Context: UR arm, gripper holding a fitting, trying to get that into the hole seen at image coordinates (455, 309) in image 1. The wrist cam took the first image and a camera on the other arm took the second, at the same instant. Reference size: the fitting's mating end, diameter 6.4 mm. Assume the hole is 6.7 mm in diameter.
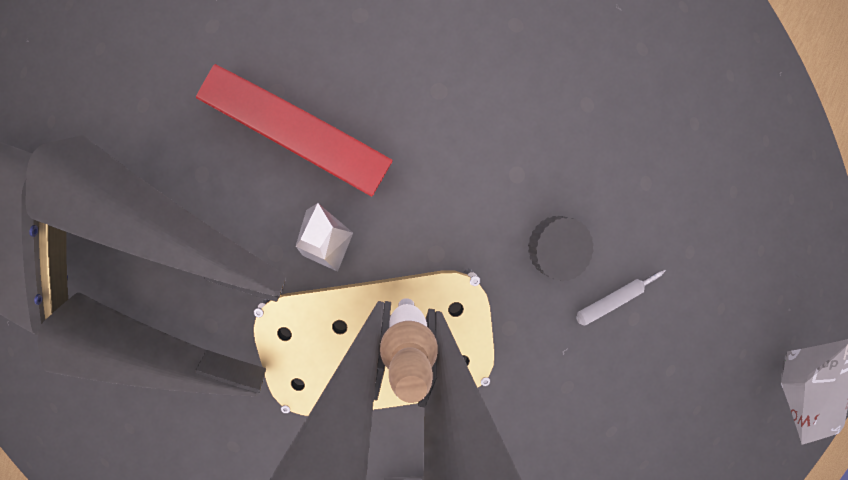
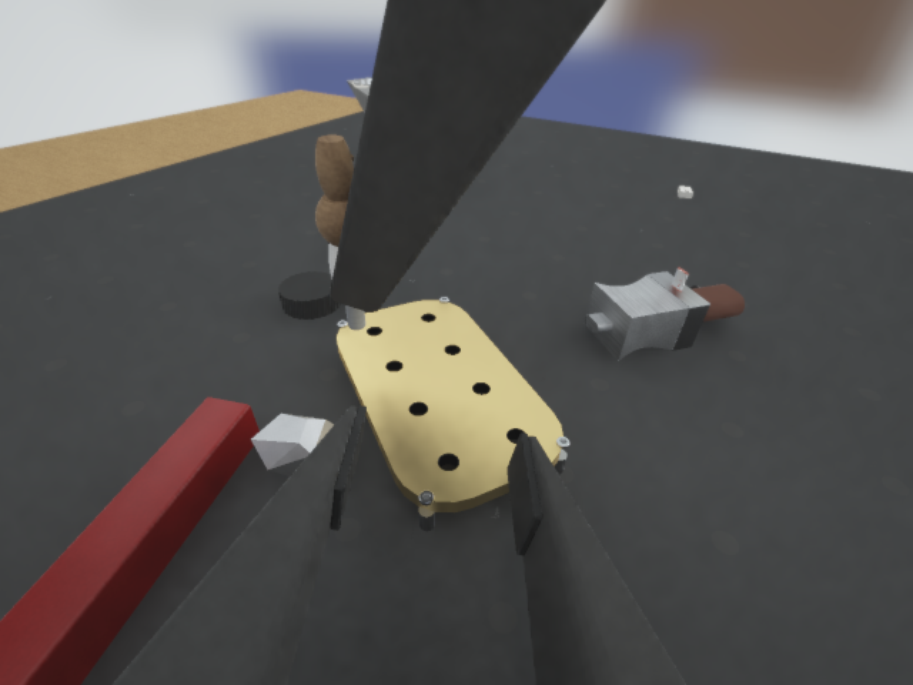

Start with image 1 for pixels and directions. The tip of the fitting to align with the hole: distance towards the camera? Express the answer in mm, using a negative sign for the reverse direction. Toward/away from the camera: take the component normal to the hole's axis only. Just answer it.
-15.6
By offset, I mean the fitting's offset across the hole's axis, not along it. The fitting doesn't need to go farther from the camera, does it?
Yes, it does.
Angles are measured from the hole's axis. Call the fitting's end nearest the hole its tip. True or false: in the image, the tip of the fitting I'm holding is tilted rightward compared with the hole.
True
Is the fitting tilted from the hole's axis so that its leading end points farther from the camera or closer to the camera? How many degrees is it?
1 deg farther
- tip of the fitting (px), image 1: (406, 306)
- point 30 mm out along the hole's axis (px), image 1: (469, 334)
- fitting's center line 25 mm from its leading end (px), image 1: (407, 328)
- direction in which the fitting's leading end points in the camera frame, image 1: [-0.06, -0.13, 0.99]
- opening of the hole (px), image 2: (374, 331)
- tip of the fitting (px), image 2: (357, 325)
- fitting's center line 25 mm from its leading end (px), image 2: (348, 265)
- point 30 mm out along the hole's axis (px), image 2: (368, 270)
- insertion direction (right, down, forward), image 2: [-0.03, 0.78, 0.62]
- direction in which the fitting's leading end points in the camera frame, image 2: [-0.04, 0.77, 0.64]
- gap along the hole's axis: 20.4 mm
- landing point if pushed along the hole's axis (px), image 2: (362, 367)
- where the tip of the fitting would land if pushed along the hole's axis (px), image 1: (404, 292)
